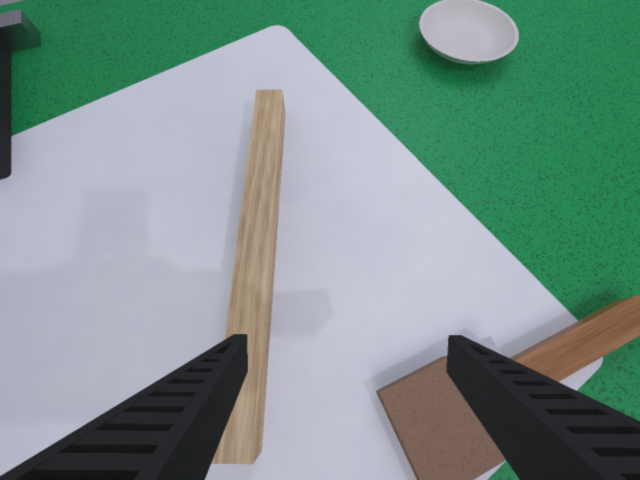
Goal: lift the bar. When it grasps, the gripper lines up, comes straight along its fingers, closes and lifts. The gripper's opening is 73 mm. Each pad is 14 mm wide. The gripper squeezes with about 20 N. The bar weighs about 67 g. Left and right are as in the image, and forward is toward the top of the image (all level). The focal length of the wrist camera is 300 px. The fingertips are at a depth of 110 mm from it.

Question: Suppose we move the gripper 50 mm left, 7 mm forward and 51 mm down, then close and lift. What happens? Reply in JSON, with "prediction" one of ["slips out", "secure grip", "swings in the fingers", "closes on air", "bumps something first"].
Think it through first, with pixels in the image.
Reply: Open fingertips: [174, 343] and [312, 344]
Their height above the table: 23 mm
Way in: clear.
The fingers overlap it by 4 mm from their tips.
Width at the pads: 19 mm
Once gripped, the pads press on it head-on.
Weight: about 67 g
Center of mass: [258, 237]
The pads can hold that.
Answer: {"prediction": "secure grip"}

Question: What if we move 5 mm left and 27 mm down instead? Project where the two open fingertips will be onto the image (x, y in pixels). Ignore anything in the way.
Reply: [248, 355] and [411, 356]

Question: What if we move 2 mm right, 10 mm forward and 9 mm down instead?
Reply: [260, 326] and [440, 327]
